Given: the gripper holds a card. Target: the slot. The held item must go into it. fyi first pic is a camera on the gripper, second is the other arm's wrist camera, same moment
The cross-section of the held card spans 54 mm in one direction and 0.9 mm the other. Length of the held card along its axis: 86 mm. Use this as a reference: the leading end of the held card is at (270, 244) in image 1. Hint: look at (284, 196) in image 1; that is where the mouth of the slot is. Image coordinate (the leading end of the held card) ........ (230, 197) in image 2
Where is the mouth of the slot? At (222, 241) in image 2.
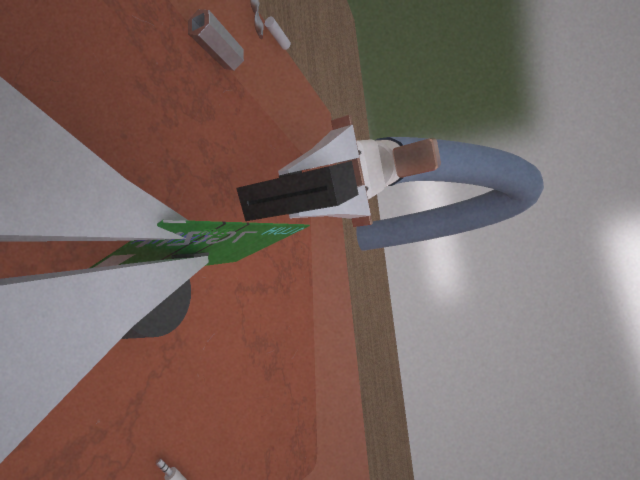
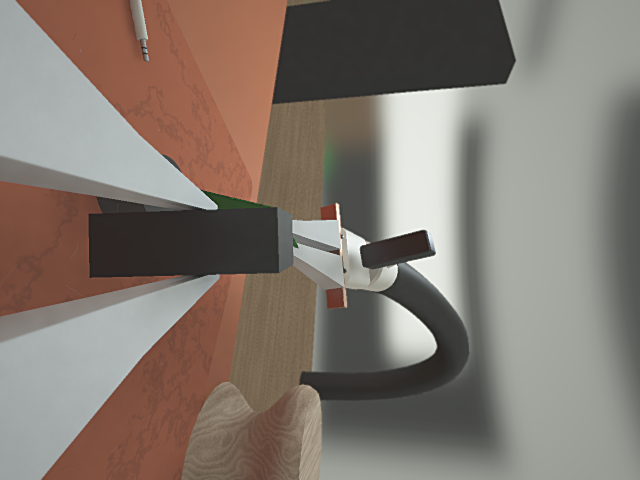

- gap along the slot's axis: 21.8 mm
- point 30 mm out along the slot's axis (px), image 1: (254, 206)

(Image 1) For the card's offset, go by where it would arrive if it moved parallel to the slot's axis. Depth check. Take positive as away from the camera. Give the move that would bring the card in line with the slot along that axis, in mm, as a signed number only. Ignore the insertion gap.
-7.5

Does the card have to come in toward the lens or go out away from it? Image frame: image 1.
in
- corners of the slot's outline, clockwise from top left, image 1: (248, 201), (325, 186), (326, 190), (248, 205)
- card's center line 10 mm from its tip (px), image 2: (236, 204)

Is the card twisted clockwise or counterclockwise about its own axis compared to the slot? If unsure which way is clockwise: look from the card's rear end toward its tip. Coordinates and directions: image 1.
counterclockwise
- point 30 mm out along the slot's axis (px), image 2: (241, 240)

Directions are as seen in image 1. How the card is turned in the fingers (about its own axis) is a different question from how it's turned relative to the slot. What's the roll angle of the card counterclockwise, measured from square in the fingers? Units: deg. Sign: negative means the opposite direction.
19
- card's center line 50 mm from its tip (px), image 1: (199, 249)

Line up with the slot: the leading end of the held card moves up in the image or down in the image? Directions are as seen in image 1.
up

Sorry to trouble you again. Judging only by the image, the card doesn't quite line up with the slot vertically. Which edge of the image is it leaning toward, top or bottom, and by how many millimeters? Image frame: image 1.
Bottom, 21.8 mm
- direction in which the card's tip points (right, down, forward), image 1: [0.46, -0.01, 0.89]
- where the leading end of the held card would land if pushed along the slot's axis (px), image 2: (215, 191)
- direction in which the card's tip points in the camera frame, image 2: [-0.06, -0.27, -0.96]
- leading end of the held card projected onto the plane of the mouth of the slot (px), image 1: (289, 233)

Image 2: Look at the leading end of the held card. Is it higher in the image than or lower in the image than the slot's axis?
higher

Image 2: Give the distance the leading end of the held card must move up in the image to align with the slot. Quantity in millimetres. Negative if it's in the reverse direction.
-21.8
